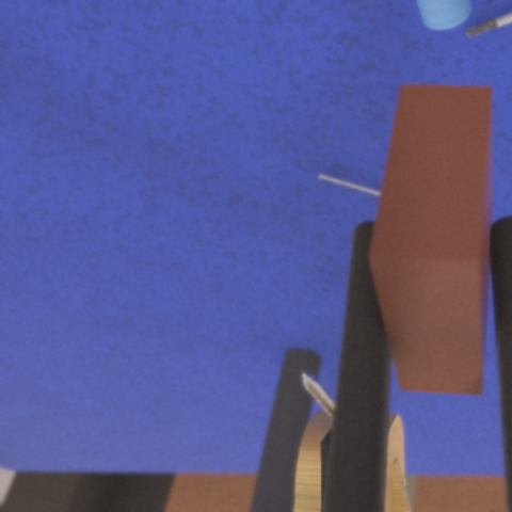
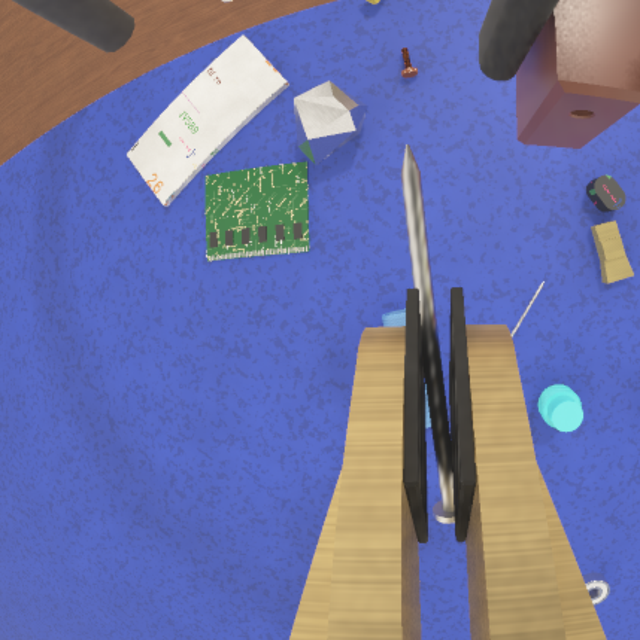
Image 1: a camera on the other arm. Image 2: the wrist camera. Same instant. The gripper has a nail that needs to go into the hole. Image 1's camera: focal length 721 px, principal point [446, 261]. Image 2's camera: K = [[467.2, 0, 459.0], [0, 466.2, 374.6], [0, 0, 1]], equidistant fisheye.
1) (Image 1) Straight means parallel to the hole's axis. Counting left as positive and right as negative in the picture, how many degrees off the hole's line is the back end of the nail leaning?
-7°

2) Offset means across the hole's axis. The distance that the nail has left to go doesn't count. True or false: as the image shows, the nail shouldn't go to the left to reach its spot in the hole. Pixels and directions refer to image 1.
True
